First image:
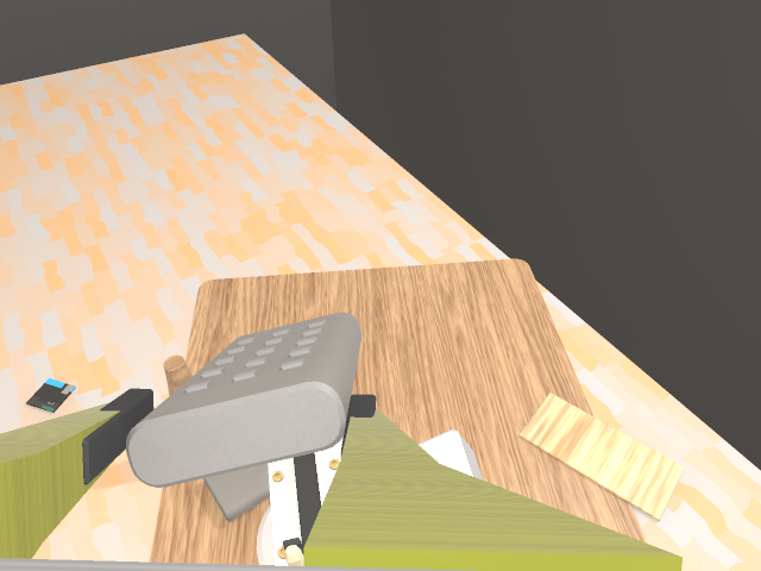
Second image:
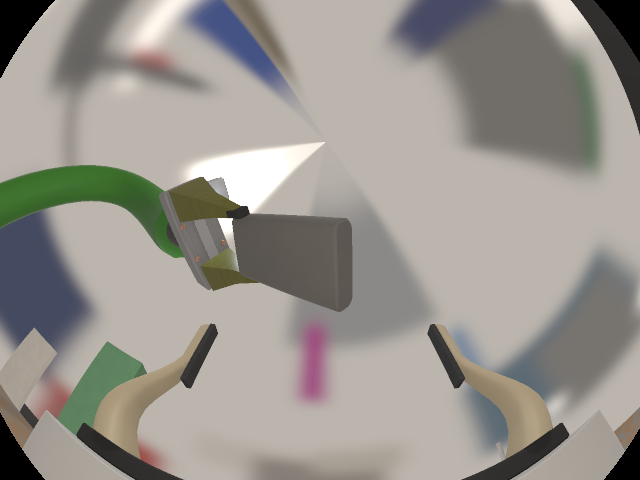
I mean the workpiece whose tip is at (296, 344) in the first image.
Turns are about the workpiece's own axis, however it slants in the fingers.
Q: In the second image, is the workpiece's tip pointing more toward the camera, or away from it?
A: toward
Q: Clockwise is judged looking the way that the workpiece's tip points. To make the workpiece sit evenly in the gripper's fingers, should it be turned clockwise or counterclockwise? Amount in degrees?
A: clockwise, 15°
